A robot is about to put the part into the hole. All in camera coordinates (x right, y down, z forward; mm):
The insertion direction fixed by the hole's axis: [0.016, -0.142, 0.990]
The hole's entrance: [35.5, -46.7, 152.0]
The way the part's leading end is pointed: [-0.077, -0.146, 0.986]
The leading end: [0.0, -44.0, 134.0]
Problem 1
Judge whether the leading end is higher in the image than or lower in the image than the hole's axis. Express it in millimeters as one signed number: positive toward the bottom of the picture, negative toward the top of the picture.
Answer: 0.2

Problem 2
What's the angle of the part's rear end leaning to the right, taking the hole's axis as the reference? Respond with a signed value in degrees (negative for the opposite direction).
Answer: 5

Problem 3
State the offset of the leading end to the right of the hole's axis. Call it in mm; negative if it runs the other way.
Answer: -35.2
